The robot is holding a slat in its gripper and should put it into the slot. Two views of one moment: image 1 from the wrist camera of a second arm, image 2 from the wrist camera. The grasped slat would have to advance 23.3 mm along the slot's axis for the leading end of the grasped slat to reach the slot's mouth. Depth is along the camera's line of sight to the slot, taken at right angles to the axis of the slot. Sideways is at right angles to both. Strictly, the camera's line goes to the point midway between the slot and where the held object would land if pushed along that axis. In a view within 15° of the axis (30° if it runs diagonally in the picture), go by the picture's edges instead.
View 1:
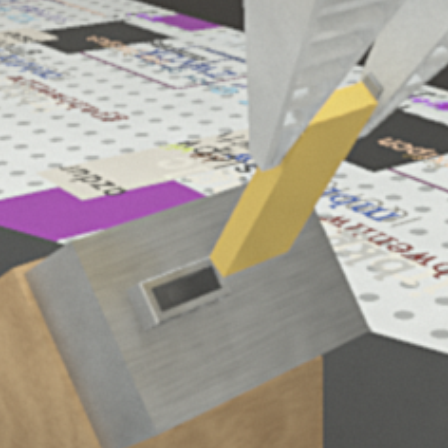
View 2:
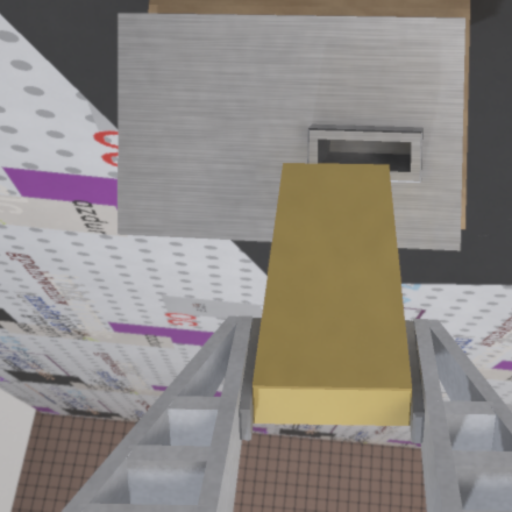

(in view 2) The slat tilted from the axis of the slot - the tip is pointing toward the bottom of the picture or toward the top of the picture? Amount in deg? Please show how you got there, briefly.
Tip at (335, 177)
50 mm back along its center line: (332, 372)
If it were straight, that would be at (290, 255)
The difference has a component of 124.0 px toward the bottom of the picture
At about 7.54 px/mm, that's 124.0 / 7.54 = 16.4 mm
Its back end leans asin(16.4 / 50) = 19° that way, so its tip points toward the top of the picture
Final answer: Up, 19°
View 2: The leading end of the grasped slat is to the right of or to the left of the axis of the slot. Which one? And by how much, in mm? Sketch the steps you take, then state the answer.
Tip at (335, 177), slot at (364, 155)
Gap along the axis ≈ 23.3 mm
Pushed straight in, it lands at (348, 156)
Its miss has a component of 16.0 px to the left
Scale that way ≈ 4.59 px/mm
Offset = 16.0 / 4.59 = 3.5 mm
Final answer: Left, 3.5 mm
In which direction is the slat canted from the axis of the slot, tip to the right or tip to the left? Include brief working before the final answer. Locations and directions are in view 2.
Tip at (335, 177)
50 mm back along its center line: (332, 372)
If it were straight, that would be at (290, 255)
The difference has a component of 38.2 px to the right
At about 7.59 px/mm, that's 38.2 / 7.59 = 5.0 mm
Its back end leans asin(5.0 / 50) = 6° that way, so its tip points to the left
Final answer: Left
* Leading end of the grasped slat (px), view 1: (249, 254)
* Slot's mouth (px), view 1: (187, 288)
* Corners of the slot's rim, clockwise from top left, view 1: (150, 288), (211, 264), (222, 288), (161, 312)
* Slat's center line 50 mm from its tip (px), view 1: (325, 121)
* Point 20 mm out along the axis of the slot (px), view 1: (231, 264)
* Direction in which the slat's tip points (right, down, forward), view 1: [-0.37, 0.56, 0.74]
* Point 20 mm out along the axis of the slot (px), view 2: (355, 173)
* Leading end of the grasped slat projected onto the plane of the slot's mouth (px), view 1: (197, 283)
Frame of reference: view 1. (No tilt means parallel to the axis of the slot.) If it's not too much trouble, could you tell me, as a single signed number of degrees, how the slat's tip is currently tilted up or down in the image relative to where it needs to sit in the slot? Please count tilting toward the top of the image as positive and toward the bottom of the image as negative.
-20°
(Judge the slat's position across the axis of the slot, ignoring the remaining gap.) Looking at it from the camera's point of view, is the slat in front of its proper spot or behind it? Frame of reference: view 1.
behind
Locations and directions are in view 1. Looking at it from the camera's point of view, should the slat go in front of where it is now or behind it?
front
